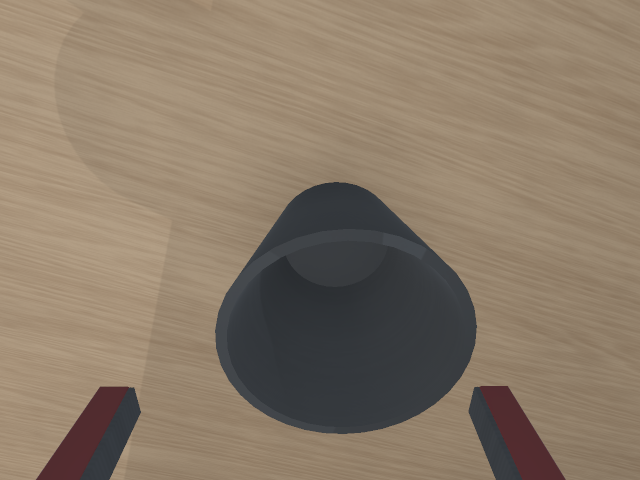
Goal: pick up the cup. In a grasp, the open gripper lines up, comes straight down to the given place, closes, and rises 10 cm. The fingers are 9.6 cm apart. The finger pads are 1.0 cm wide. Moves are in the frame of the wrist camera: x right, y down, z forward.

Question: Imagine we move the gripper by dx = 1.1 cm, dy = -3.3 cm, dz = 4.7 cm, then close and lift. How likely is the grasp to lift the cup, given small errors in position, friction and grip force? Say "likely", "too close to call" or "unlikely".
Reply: likely
